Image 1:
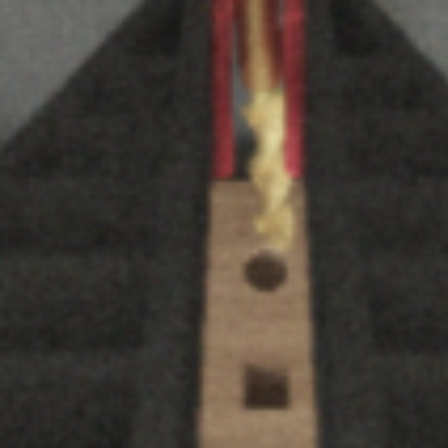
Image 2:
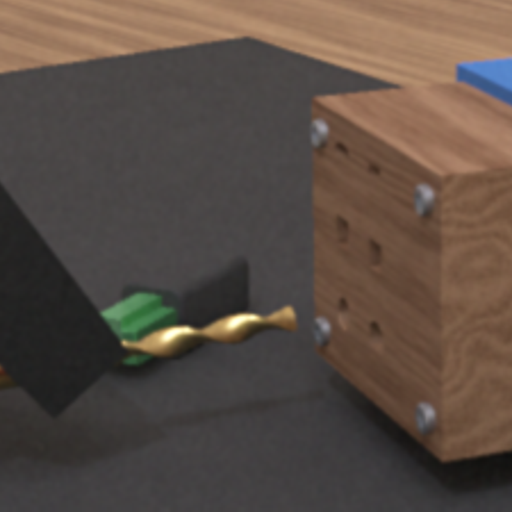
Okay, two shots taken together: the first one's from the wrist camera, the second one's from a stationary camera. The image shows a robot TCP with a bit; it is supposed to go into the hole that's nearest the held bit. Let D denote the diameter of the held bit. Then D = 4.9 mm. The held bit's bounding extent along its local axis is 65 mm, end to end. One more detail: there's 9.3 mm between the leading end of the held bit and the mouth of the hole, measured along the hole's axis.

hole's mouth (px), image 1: (266, 269)
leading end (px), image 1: (274, 235)
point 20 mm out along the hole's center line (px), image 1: (266, 194)
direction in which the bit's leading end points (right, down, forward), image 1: [0.04, 0.66, 0.75]
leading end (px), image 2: (293, 318)
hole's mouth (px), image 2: (343, 313)
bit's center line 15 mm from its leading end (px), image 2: (214, 334)
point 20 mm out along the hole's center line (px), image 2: (237, 328)
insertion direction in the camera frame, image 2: [0.91, -0.06, 0.40]
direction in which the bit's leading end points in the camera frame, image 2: [0.90, -0.10, 0.43]
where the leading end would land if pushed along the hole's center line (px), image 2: (342, 311)
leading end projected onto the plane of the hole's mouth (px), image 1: (273, 269)
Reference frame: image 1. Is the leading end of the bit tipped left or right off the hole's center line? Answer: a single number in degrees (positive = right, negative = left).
3
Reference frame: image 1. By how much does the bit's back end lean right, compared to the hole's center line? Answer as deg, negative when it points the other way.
-3
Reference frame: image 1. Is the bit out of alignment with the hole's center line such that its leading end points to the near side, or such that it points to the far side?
near side
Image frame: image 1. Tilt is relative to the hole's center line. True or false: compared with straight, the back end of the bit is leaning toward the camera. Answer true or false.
false
